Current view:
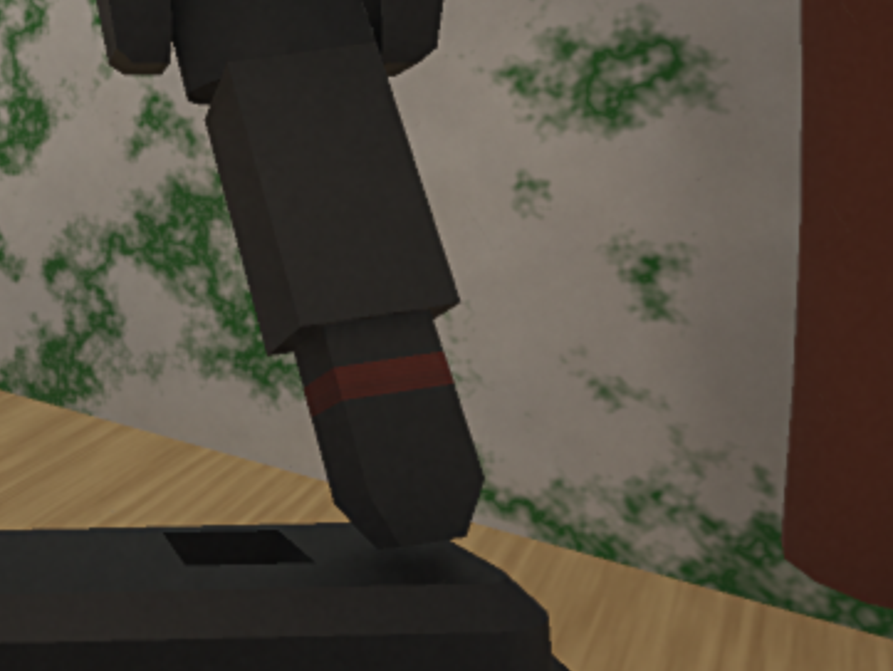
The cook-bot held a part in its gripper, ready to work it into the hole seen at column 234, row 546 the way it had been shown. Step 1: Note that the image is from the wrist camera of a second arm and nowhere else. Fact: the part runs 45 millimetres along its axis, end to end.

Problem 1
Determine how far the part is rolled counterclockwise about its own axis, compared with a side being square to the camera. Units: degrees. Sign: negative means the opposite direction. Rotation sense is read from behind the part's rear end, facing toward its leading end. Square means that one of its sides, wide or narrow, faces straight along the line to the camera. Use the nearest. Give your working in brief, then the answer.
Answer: Across its leading end, its midline runs from (389, 548) to (452, 538)
Square to the camera, that would run from (387, 548) to (455, 538)
So it's rolled about 21° counterclockwise
Answer: 21
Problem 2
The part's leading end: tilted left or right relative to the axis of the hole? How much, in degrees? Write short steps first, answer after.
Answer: Leading end at (420, 543)
30 mm back along its center line: (295, 117)
If it were straight, that would be at (388, 73)
The difference has a component of 91.4 px left
At about 15.08 px/mm, that's 91.4 / 15.08 = 6.1 mm
Its rear end leans asin(6.1 / 30) = 12° that way, so its leading end points right
Answer: 12° right
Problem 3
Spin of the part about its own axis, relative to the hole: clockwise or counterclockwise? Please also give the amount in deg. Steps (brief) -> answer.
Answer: Across its leading end, its midline runs from (389, 548) to (452, 538)
Matched to the hole, that would run from (389, 548) to (452, 538)
So it's rolled about 0°
Answer: 0°
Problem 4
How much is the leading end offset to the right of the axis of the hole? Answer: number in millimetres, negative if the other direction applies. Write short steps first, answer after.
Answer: Leading end at (420, 543), hole at (234, 546)
Gap along the axis ≈ 1.0 mm
Pushed straight in, it lands at (421, 559)
Its miss has a component of 187.5 px right
Scale that way ≈ 16.36 px/mm
Offset = 187.5 / 16.36 = 11.5 mm
Answer: 11.5
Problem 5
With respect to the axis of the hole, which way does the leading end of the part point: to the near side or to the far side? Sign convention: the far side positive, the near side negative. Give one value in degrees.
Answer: -14
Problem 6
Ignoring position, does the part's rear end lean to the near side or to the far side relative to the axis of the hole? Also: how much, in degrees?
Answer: 14° to the far side
